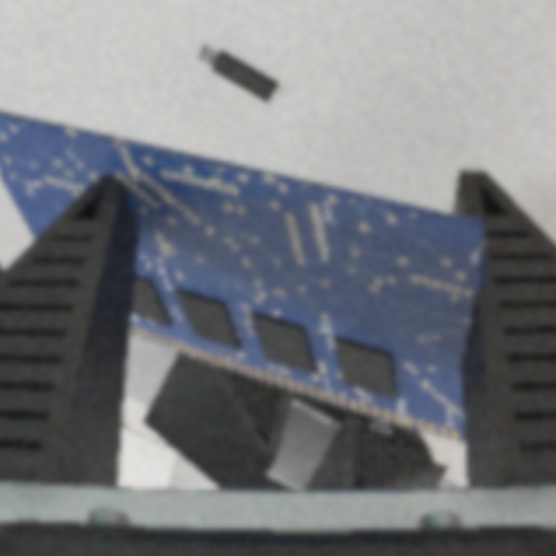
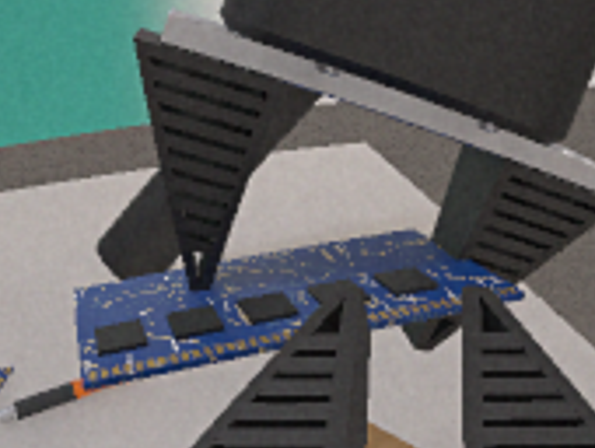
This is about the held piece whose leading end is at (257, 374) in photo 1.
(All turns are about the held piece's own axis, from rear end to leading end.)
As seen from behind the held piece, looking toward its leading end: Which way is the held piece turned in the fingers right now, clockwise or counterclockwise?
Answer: Clockwise
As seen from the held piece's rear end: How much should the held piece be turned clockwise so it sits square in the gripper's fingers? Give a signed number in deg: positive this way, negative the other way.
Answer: -23.9
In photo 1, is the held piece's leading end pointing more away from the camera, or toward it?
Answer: Away
